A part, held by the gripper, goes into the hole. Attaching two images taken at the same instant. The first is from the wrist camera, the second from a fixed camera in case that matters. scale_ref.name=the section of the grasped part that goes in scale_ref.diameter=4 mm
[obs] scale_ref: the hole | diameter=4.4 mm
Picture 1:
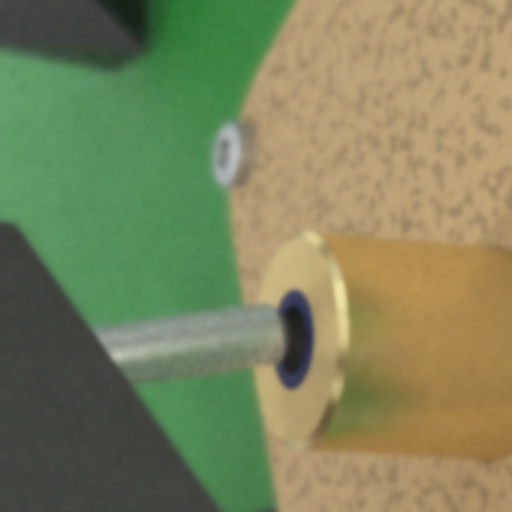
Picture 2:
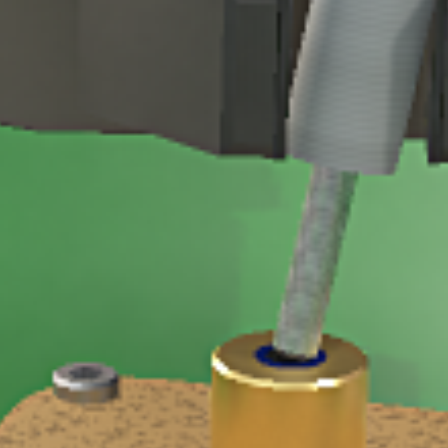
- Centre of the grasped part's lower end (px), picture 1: [281, 332]
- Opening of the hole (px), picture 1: [292, 339]
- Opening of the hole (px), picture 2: [290, 356]
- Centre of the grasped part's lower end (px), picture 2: [293, 354]
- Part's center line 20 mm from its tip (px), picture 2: [342, 136]
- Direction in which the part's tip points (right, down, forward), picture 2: [-0.17, 0.94, 0.29]
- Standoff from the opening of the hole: 0.5 mm
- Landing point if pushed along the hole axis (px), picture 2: [293, 359]
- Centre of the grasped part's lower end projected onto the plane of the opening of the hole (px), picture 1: [287, 332]
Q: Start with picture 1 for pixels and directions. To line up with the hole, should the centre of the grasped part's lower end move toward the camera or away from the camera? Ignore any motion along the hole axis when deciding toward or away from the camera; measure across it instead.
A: Toward
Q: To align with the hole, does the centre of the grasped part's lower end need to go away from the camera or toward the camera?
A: Toward
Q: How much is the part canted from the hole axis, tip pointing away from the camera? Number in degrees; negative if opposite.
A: -3
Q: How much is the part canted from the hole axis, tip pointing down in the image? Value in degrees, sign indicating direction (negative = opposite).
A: -12
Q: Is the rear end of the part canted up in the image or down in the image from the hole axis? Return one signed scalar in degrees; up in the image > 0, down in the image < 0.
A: -12
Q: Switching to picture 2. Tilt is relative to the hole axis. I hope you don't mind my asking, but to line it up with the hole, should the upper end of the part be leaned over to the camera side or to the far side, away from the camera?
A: Camera side
